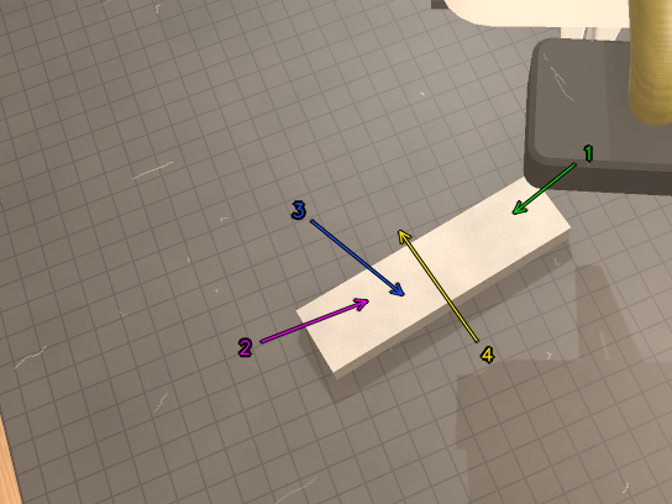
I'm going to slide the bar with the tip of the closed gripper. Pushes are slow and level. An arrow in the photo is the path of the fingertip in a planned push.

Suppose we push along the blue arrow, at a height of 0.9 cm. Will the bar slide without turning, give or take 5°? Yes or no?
No
